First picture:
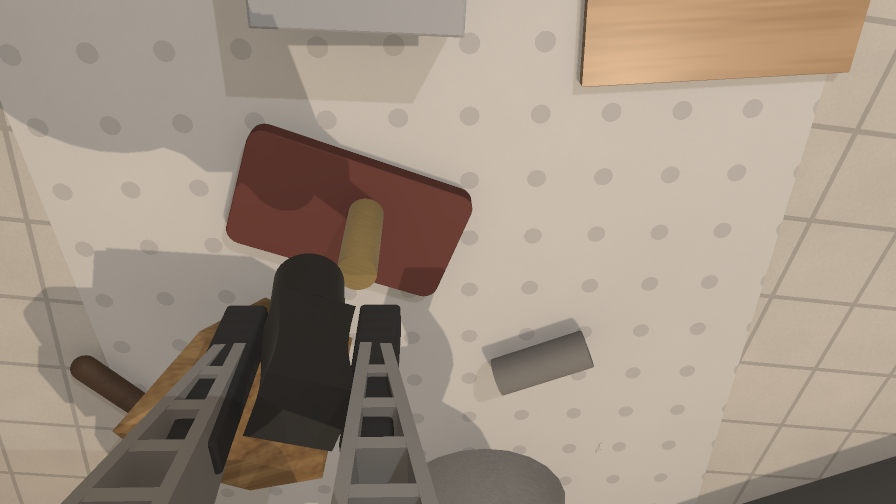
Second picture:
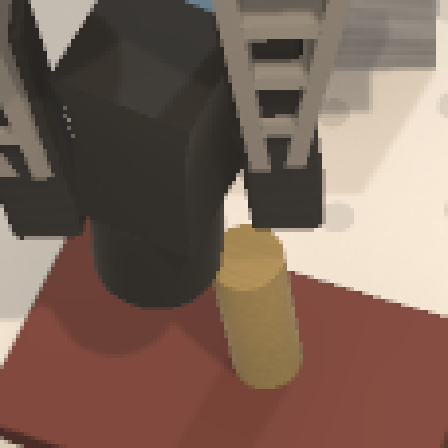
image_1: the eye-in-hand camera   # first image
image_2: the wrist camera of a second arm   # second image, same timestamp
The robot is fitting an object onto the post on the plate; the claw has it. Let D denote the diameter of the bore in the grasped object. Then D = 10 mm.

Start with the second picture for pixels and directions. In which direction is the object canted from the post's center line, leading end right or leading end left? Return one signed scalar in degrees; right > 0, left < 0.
-7
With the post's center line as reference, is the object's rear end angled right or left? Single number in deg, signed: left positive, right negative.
-7
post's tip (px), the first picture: [356, 273]
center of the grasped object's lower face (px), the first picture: [309, 282]
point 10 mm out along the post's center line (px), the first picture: [352, 299]
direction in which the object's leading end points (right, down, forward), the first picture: [-0.15, -0.51, 0.85]
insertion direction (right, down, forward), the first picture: [-0.03, -0.54, 0.84]
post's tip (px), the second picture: [246, 256]
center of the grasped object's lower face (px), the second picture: [158, 254]
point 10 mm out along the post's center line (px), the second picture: [237, 214]
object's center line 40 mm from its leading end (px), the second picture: [151, 55]
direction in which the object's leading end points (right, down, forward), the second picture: [-0.07, 0.54, 0.84]
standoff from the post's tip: 2.4 mm
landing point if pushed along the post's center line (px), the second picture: [161, 264]
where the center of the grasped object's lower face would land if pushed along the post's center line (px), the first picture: [311, 276]
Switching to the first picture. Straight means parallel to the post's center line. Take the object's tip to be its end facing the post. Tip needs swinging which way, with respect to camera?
Toward the camera.
